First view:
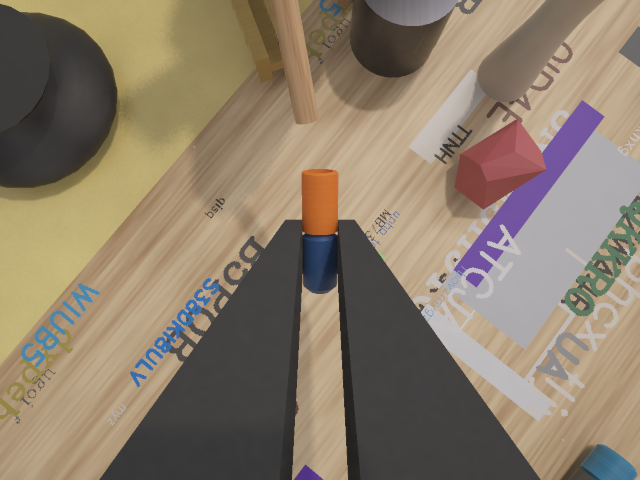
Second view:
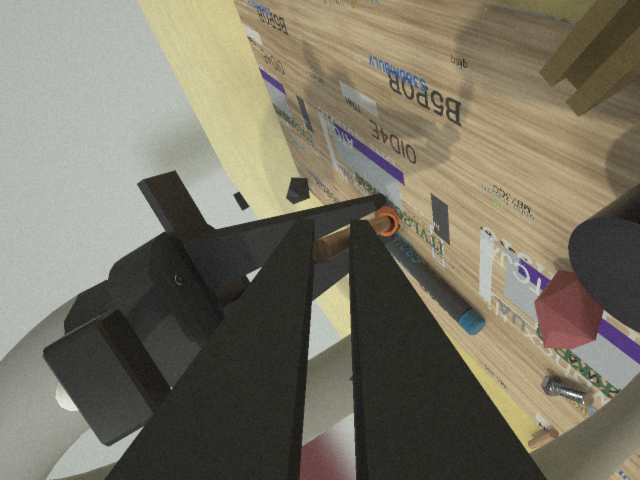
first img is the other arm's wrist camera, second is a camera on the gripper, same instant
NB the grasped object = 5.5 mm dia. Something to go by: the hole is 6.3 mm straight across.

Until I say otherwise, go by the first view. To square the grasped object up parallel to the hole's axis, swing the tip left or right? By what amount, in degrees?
left, 10.2°
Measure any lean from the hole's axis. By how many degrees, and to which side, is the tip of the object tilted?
10.2° to the right
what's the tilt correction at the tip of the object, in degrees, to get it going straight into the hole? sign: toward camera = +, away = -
+14.2°
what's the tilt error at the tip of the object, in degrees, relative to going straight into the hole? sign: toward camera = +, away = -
-14.2°
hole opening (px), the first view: (319,171)
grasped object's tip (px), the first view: (307,120)
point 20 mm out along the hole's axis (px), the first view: (319,81)
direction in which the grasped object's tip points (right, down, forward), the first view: [0.17, 0.84, 0.51]
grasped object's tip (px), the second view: (382,223)
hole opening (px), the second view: (386,224)
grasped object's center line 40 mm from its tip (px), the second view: (334,244)
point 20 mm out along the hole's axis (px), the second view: (387,235)
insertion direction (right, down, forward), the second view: [0.14, -0.22, 0.97]
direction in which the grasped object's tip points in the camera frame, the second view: [0.42, -0.17, 0.89]
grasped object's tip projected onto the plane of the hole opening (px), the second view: (382,217)
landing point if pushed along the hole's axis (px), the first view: (307,171)
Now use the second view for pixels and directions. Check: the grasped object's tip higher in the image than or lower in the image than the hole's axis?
higher
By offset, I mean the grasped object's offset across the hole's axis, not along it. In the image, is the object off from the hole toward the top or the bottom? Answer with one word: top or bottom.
top
